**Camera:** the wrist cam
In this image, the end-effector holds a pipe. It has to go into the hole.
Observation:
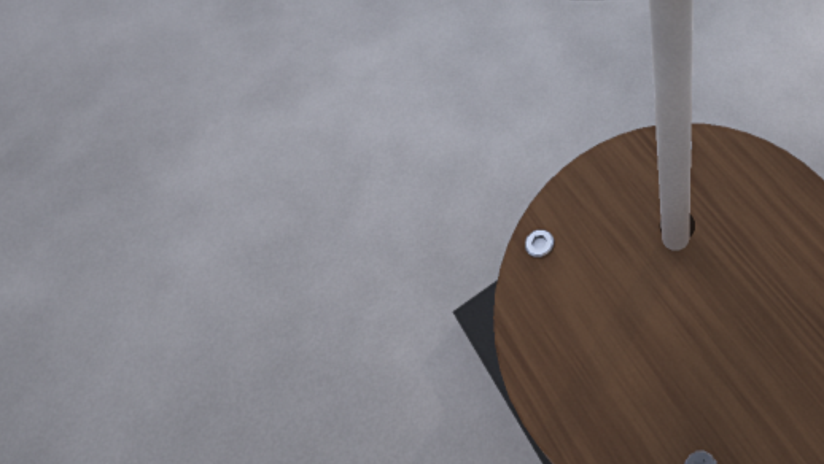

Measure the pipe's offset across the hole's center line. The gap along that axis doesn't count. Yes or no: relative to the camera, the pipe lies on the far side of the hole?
No
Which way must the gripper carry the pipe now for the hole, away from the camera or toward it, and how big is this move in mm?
Away from the camera, 3.9 mm.
